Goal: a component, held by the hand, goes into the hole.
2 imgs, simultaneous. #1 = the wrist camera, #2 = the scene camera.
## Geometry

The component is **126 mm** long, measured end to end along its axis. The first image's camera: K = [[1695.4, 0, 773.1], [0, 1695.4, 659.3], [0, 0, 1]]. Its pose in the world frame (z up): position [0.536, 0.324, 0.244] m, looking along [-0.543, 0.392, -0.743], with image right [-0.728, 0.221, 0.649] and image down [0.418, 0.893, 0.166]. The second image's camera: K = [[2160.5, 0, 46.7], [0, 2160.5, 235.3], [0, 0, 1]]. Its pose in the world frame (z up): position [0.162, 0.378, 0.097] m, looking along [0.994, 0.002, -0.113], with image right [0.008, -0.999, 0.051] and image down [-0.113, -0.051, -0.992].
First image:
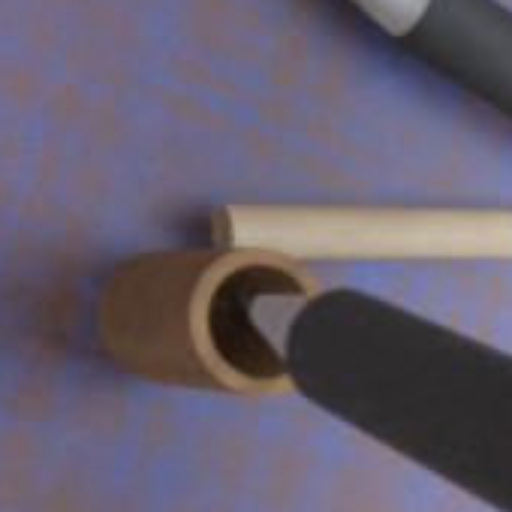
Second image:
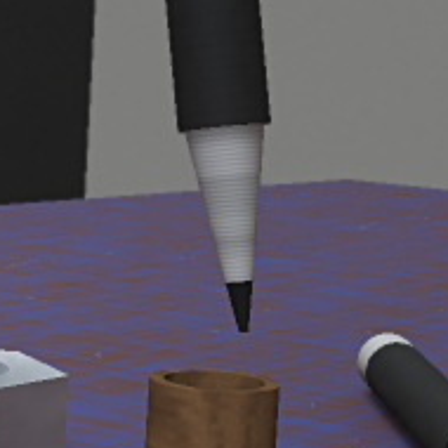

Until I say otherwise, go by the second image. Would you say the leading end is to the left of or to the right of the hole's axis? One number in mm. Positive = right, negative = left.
3.6
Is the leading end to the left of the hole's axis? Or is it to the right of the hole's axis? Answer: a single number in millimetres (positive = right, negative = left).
3.6
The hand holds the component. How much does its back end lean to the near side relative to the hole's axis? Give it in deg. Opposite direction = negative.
-5
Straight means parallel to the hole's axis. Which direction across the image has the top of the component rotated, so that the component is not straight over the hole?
Left
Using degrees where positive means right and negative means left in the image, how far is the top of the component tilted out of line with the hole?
-9°
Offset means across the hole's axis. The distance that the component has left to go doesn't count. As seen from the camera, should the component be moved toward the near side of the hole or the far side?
near
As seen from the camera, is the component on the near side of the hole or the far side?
far
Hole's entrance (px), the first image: [262, 322]
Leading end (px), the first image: [244, 300]
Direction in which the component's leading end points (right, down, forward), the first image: [-0.59, -0.34, 0.73]
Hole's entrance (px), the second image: [214, 380]
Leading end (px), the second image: [243, 332]
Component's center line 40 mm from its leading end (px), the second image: [216, 42]
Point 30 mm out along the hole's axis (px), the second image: [227, 160]
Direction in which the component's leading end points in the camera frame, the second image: [0.09, 1.00, 0.01]
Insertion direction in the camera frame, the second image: [-0.05, 0.99, 0.11]
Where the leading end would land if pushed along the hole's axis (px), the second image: [241, 376]
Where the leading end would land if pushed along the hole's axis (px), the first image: [222, 300]
